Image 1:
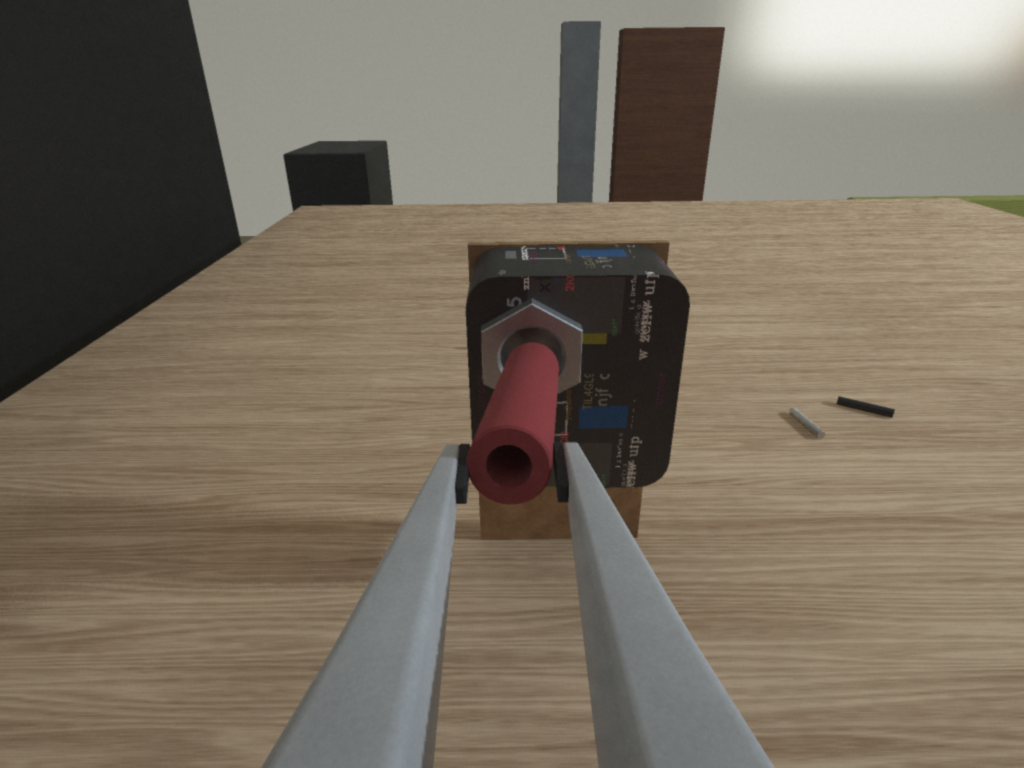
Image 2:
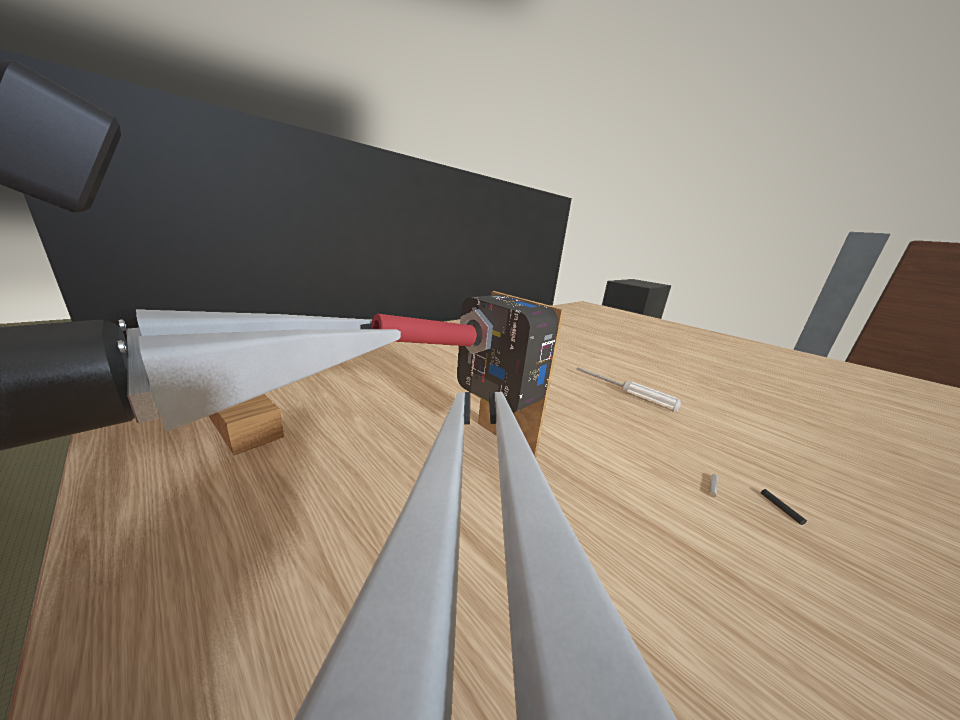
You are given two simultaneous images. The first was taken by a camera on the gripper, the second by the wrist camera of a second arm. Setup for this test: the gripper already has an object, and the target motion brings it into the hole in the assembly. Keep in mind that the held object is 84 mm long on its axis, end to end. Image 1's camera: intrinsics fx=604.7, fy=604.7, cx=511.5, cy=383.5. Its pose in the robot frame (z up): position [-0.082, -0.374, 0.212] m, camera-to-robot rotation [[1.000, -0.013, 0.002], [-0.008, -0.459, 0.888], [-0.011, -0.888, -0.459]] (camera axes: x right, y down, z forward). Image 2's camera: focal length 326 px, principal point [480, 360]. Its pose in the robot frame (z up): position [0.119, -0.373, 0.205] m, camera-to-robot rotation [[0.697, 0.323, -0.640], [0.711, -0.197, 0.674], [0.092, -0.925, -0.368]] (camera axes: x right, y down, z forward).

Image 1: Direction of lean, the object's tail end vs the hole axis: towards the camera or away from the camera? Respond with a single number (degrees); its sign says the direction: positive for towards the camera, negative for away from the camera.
11.9
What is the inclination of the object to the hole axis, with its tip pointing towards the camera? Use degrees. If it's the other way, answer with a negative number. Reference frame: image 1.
-11.9
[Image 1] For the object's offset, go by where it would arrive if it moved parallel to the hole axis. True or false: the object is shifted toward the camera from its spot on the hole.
False
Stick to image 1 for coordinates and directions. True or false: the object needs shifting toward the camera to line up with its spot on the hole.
True
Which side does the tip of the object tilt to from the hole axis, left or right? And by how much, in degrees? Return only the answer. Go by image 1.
right, 4.6°
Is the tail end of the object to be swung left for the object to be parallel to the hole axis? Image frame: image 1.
no
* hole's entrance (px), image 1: [531, 358]
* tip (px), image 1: [532, 368]
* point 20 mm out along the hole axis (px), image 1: [534, 384]
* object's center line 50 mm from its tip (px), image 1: [521, 415]
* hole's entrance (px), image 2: [472, 332]
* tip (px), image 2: [469, 335]
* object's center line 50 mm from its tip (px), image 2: [419, 331]
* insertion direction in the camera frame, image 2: [0.71, -0.20, 0.67]
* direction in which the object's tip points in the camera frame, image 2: [0.74, 0.02, 0.67]
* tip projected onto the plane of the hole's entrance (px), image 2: [472, 335]
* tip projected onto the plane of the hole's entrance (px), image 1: [531, 363]
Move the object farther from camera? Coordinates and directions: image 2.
No
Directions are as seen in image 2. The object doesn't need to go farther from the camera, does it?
No, it doesn't.
